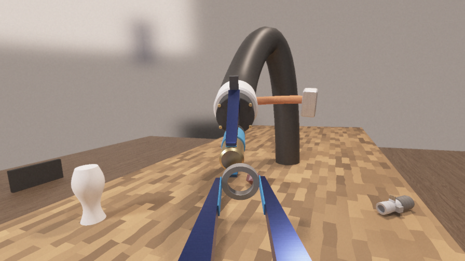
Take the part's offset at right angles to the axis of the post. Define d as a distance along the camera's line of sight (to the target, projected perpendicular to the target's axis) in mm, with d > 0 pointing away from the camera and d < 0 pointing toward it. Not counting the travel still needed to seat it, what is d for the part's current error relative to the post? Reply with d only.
15.6

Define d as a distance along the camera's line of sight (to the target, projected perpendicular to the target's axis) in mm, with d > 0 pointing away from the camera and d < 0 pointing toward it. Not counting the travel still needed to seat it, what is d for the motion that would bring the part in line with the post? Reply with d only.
-15.6

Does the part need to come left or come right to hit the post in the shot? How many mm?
Left, 9.1 mm
